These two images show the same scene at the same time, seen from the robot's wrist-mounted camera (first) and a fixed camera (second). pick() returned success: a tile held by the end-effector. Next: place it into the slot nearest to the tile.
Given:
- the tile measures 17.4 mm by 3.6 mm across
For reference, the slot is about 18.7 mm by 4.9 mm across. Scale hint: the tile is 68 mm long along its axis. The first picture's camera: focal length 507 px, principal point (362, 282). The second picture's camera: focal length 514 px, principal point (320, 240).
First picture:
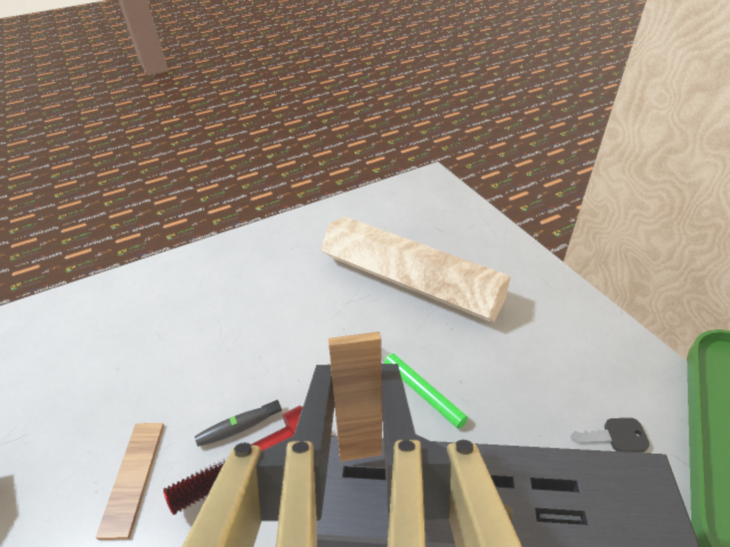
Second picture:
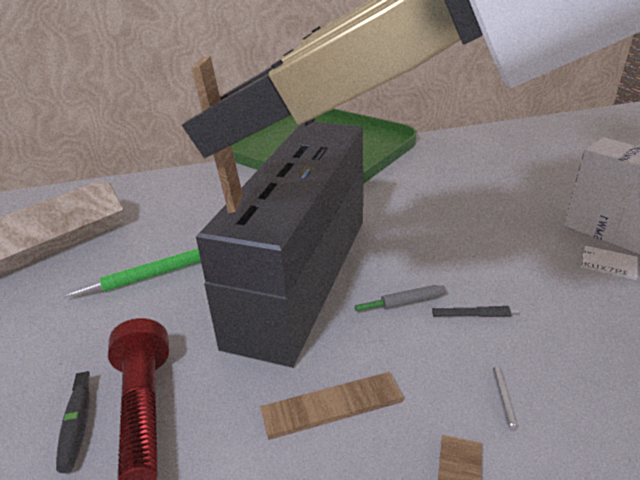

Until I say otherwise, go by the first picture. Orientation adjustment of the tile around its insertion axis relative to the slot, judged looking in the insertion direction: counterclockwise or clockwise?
clockwise
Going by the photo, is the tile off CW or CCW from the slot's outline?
It's off 14° CCW.
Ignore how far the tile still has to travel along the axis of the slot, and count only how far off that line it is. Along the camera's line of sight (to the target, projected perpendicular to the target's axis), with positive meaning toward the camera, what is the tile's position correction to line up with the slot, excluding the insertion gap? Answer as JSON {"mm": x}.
{"mm": 5}
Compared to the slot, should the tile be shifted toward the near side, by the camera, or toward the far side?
Toward the near side, 5 mm.
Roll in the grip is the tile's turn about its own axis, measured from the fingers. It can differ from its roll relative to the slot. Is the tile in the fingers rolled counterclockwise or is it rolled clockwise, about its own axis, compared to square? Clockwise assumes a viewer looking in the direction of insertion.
counterclockwise
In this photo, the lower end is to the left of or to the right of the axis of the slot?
left
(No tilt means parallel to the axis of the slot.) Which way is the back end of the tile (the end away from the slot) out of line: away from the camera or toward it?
Away from the camera
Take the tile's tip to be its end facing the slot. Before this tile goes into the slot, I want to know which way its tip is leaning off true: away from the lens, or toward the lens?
Toward the lens
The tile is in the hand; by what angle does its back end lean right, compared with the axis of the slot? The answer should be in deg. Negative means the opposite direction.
1
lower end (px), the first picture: (360, 454)
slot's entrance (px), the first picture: (365, 472)
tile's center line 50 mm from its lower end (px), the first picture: (356, 374)
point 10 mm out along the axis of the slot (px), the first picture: (364, 461)
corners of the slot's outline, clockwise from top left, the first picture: (343, 465), (388, 468), (387, 479), (342, 477)
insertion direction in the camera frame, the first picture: [0.04, 0.72, 0.70]
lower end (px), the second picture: (235, 203)
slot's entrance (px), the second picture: (247, 214)
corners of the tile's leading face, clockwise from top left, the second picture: (236, 195), (243, 195), (235, 212), (228, 212)
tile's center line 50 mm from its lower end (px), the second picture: (211, 103)
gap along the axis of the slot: 7 mm
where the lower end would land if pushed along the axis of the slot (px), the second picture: (237, 215)
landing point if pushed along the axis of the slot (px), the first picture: (361, 462)
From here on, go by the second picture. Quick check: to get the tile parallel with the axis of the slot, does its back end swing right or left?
right
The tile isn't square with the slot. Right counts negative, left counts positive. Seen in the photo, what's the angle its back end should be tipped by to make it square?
-5°
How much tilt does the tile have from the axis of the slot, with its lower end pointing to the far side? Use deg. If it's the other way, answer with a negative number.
-3
